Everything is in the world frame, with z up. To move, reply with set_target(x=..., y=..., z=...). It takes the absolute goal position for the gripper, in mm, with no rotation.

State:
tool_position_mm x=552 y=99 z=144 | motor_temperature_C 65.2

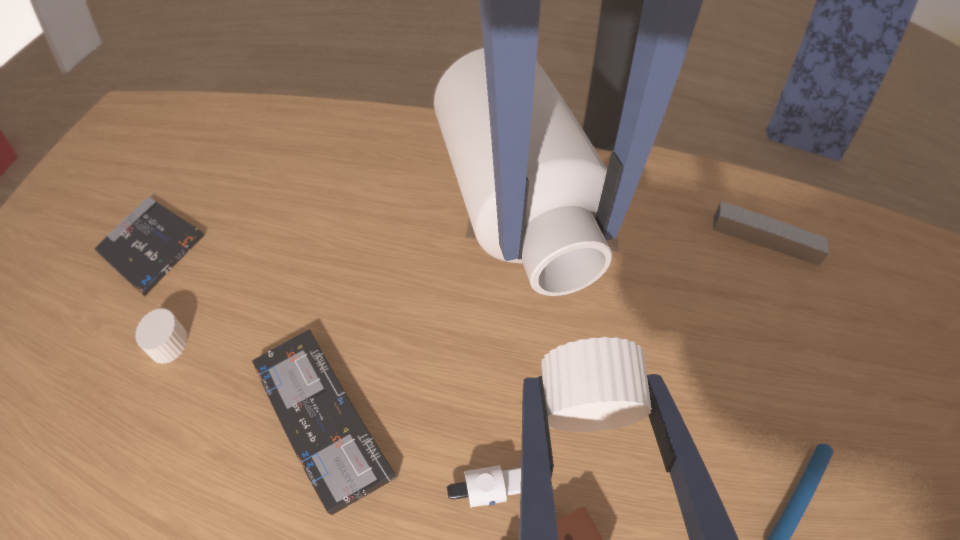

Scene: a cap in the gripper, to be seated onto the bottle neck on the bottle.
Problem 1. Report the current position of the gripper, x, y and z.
x=552 y=99 z=144
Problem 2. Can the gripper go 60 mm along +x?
set_target(x=612, y=99, z=144)
